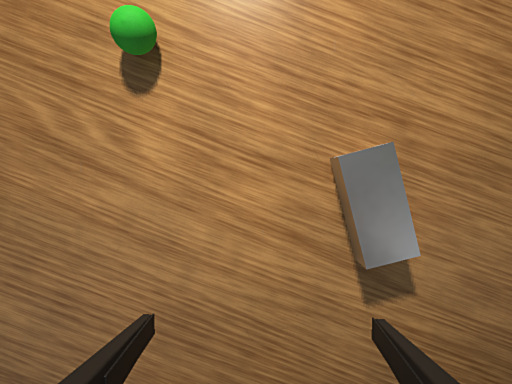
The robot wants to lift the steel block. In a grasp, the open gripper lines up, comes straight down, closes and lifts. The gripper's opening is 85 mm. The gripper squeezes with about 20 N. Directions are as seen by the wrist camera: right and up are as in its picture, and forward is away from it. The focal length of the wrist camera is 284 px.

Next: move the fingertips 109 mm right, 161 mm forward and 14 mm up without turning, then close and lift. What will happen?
It swings in the fingers, since they grip too far from its center of mass.

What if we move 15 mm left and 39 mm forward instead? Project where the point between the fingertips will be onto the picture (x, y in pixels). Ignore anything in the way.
[232, 291]

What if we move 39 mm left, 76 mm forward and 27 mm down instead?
[199, 313]

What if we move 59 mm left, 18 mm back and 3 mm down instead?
[85, 359]

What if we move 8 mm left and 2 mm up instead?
[241, 319]
